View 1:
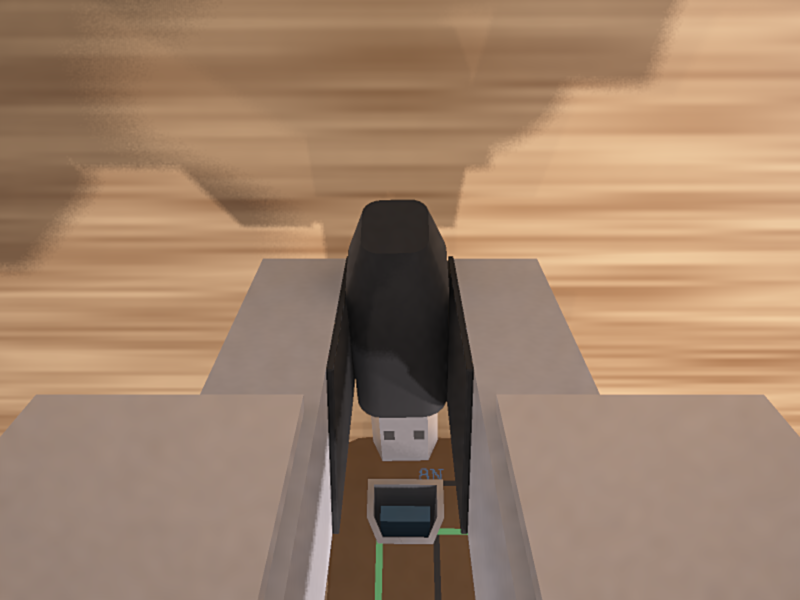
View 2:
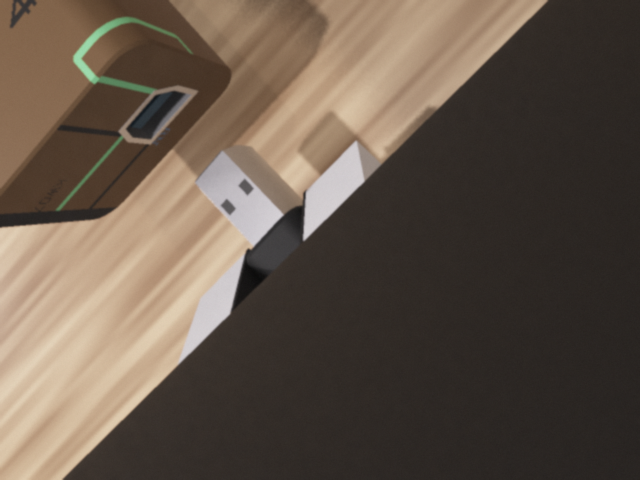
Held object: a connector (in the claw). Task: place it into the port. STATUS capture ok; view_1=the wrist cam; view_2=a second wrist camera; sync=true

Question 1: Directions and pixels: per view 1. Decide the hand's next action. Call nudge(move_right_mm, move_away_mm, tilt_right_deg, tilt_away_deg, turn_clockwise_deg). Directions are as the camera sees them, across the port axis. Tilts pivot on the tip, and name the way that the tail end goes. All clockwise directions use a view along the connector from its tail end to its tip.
nudge(0.3, -5.4, 2, 0, 0)
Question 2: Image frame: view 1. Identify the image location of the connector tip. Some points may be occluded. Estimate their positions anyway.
(405, 436)
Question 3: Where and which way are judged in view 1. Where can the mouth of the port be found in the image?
(405, 510)
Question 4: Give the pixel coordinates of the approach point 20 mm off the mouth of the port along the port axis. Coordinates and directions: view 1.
(408, 420)
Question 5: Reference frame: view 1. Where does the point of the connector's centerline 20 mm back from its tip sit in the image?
(400, 331)
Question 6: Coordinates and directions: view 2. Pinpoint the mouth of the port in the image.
(156, 114)
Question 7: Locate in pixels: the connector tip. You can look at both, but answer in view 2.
(219, 165)
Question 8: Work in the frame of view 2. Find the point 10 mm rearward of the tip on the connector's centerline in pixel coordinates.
(270, 219)
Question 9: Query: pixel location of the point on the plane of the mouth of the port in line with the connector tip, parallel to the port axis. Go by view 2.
(177, 117)
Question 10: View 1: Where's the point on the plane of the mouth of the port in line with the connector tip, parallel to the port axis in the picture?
(404, 474)
